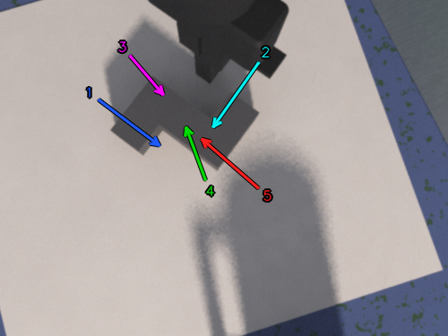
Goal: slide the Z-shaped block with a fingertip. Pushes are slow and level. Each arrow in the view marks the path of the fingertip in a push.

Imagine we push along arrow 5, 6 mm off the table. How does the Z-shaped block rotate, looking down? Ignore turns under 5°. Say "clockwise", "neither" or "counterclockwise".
neither
